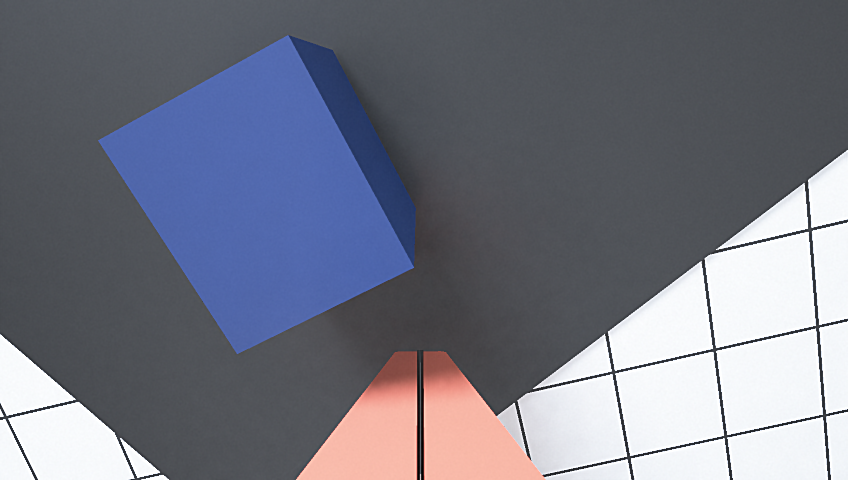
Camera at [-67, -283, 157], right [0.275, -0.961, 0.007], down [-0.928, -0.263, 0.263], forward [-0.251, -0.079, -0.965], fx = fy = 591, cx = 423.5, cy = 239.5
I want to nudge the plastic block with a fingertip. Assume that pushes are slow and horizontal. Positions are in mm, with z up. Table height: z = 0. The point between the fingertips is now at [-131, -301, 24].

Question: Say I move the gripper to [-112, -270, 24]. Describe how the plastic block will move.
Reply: It slides, and turns clockwise by about 15° (seen from above).
